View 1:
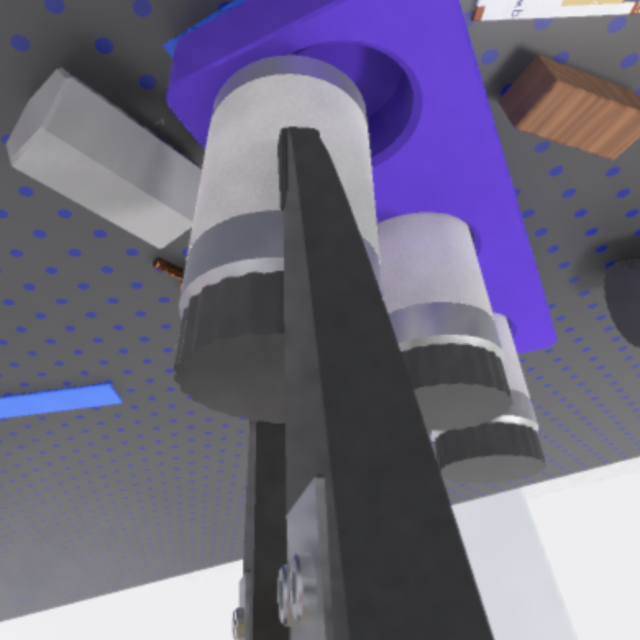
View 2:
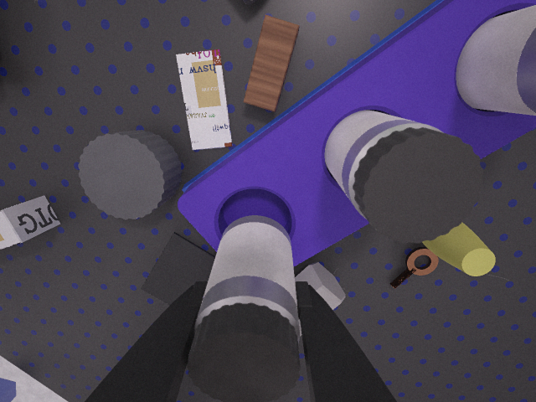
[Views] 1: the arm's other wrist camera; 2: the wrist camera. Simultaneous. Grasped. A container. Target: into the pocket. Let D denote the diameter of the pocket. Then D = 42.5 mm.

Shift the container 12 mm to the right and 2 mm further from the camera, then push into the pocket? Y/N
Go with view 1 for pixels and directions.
No. Tilt the container's back end 2.6° to the right, pivoting on its leading end. Then make that move, and slide it straight in.
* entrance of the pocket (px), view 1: (333, 117)
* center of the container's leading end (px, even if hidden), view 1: (288, 118)
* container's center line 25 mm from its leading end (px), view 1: (285, 185)
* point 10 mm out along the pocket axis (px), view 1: (336, 143)
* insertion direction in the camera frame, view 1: [0.02, -0.80, 0.60]
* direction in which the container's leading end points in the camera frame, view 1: [0.07, -0.79, 0.61]
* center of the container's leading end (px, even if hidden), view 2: (256, 244)
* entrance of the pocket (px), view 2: (254, 224)
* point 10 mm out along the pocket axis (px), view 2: (254, 233)
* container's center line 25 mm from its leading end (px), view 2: (253, 272)
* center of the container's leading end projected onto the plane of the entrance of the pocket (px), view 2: (256, 243)
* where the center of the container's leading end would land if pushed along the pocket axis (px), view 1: (288, 115)
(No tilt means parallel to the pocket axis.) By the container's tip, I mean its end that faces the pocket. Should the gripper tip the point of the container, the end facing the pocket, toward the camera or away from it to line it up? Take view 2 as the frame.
Away from it
